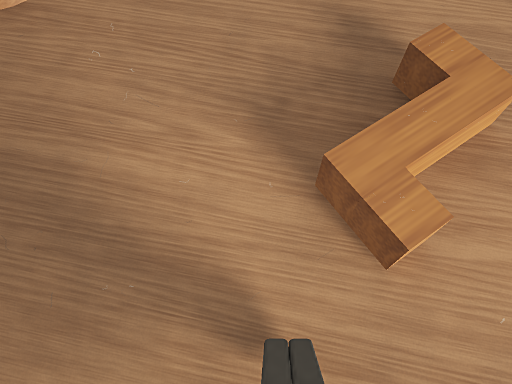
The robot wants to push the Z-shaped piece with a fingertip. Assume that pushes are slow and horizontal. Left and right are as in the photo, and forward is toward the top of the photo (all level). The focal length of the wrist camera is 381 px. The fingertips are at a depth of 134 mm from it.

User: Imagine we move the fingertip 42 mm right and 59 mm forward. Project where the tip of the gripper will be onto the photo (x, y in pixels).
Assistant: (382, 203)

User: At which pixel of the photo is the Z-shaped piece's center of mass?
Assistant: (417, 137)

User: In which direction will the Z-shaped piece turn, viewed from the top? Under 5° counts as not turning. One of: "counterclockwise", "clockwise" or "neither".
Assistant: neither

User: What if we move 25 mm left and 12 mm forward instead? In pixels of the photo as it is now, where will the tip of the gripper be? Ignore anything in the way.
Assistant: (217, 321)

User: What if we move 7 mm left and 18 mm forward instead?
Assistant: (267, 305)
